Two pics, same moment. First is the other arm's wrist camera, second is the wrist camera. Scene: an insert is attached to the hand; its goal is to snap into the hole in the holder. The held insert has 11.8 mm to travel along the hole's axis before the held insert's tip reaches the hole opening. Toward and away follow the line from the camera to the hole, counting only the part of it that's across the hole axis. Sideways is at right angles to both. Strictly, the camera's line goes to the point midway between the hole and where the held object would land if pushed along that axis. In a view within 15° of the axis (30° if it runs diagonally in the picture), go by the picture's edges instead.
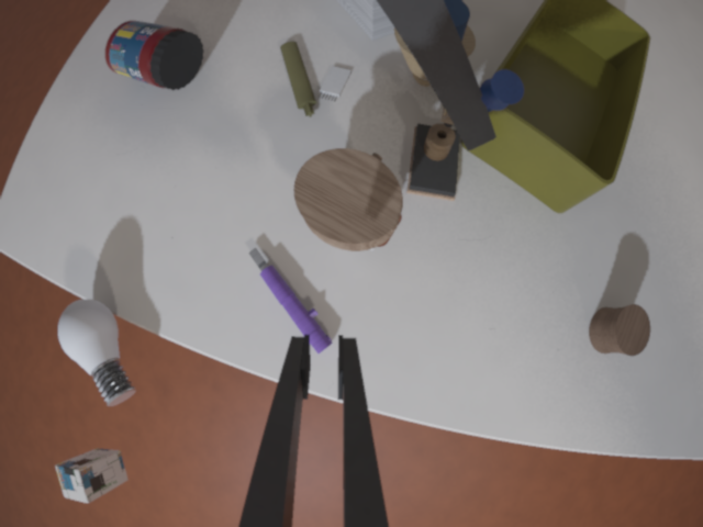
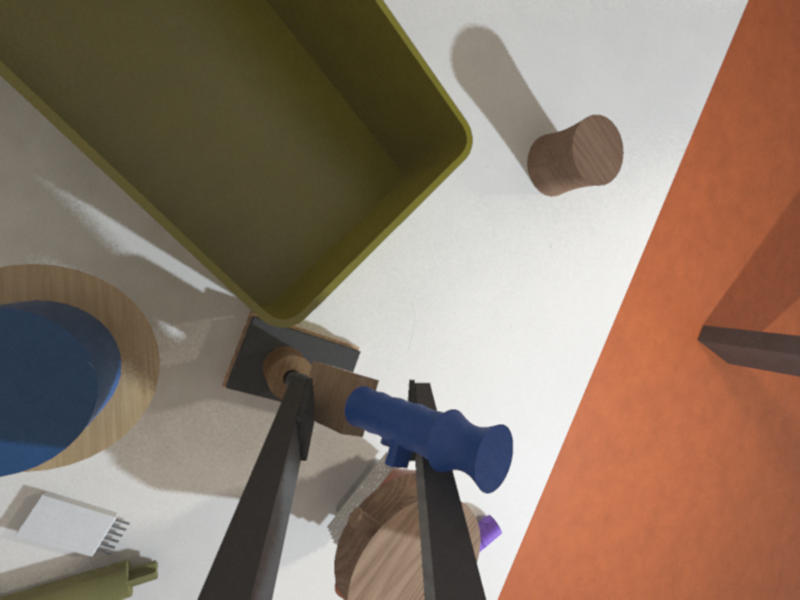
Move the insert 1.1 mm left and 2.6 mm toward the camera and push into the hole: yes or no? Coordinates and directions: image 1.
No. Tilt the insert's rear end 11.3° left and 17.8° away from the camera, pivoting on its tip. Then make that move, and push it straight in.
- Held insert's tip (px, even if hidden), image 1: [448, 122]
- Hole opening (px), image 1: [441, 134]
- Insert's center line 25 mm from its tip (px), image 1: [461, 114]
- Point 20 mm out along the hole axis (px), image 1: [448, 118]
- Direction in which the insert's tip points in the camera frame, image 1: [-0.04, -0.21, 0.98]
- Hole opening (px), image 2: [291, 378]
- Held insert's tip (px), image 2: [292, 379]
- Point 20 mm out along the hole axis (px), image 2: [300, 391]
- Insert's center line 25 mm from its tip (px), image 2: [332, 395]
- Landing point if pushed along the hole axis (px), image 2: [287, 372]
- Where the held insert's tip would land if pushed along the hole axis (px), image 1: [444, 132]
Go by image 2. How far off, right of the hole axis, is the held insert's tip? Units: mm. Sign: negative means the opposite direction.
-1.5
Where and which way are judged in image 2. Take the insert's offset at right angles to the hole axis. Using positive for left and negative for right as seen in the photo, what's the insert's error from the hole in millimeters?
+1.5 mm
